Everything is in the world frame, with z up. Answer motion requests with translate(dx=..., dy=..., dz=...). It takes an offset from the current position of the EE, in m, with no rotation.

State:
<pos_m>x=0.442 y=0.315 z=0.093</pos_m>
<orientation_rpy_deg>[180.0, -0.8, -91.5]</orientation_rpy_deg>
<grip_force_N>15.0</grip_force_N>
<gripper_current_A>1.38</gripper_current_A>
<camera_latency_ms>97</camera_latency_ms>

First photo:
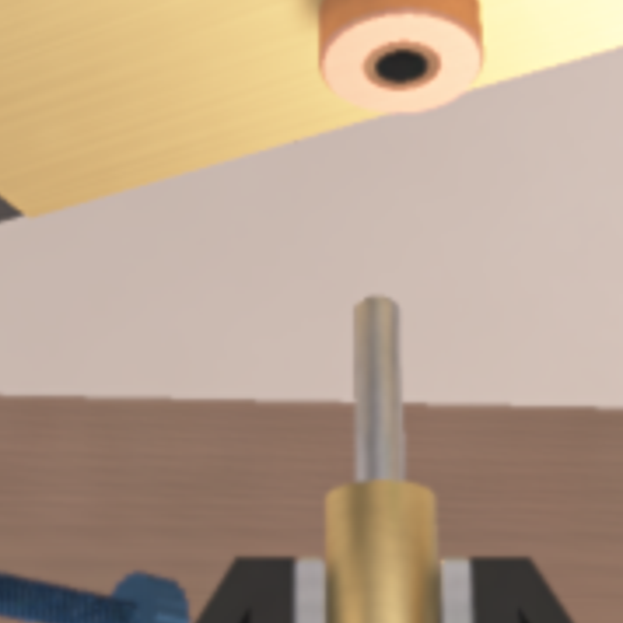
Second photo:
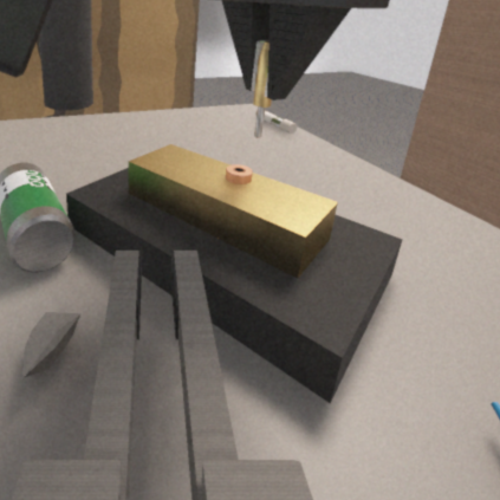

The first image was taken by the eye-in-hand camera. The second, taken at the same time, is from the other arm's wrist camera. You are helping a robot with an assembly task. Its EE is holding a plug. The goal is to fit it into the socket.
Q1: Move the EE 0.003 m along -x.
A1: translate(dx=-0.003, dy=0.000, dz=0.000)
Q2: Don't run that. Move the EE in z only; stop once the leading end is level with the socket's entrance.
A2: translate(dx=0.000, dy=0.000, dz=-0.019)
